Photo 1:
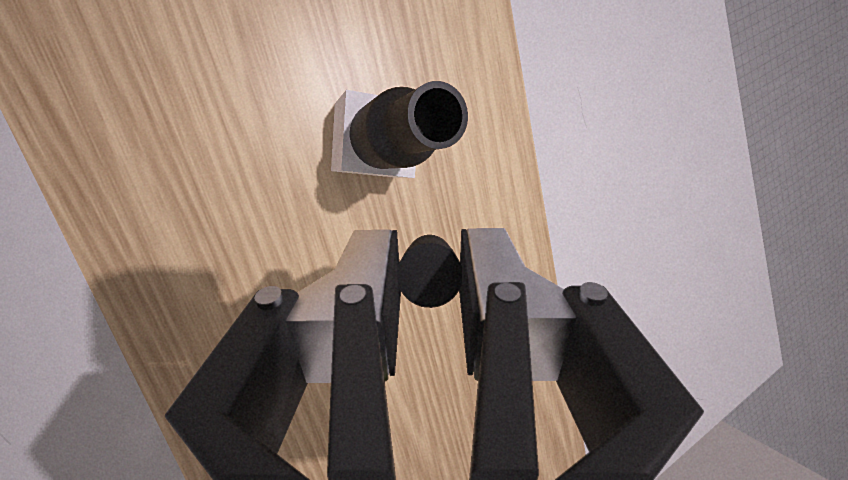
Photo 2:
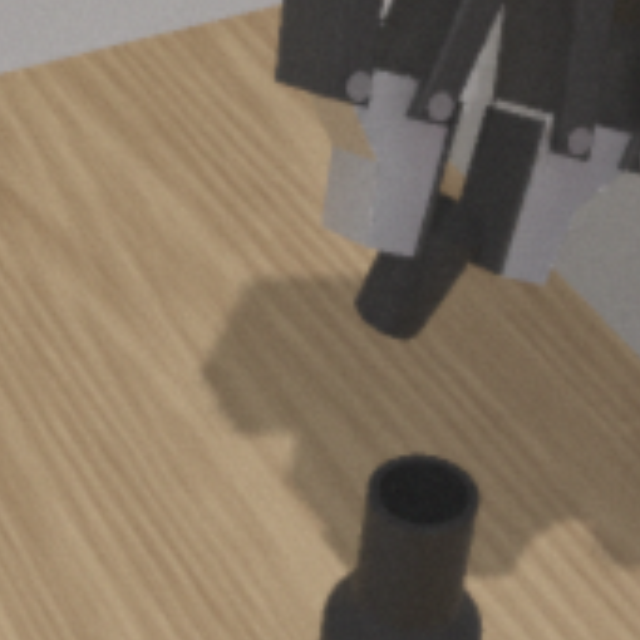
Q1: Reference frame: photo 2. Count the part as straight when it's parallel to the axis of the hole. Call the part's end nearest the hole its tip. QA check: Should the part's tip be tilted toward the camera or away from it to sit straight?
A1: The tip should be tilted 7° away from the camera.

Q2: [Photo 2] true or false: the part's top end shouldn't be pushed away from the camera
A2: true

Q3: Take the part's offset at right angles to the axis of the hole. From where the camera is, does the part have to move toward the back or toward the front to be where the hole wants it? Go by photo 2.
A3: front

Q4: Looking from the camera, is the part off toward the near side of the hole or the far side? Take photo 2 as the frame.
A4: Far side

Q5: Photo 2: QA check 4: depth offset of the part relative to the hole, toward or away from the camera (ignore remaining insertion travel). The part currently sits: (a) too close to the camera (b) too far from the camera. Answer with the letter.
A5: b

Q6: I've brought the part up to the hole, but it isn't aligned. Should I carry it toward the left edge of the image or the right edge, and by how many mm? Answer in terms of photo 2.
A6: The right edge, 10 mm

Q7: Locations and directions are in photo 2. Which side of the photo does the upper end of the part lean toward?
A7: The right.
